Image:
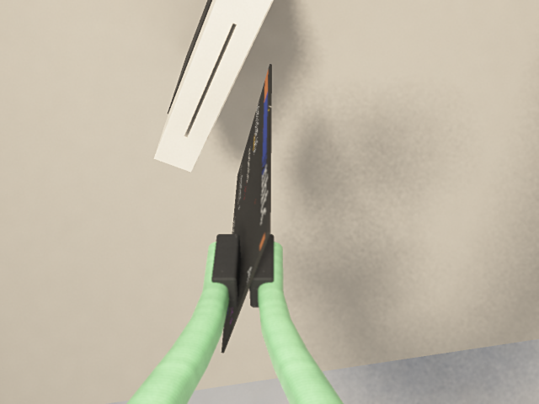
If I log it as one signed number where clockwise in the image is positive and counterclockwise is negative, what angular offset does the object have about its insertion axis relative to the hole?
-10°
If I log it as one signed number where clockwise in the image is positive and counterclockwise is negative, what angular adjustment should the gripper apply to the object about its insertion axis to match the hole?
10°
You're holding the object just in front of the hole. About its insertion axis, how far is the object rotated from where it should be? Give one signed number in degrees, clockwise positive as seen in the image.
-10°
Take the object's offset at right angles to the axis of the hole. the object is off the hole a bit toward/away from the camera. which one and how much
away, 10 mm
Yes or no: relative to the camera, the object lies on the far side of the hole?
Yes
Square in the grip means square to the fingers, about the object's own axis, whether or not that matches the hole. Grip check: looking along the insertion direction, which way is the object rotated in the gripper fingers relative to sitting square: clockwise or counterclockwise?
Clockwise
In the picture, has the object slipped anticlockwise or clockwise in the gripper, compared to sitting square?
clockwise
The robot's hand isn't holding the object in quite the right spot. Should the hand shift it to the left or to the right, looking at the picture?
It should shift it to the left.
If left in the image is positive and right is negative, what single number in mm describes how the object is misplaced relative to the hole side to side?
-20 mm
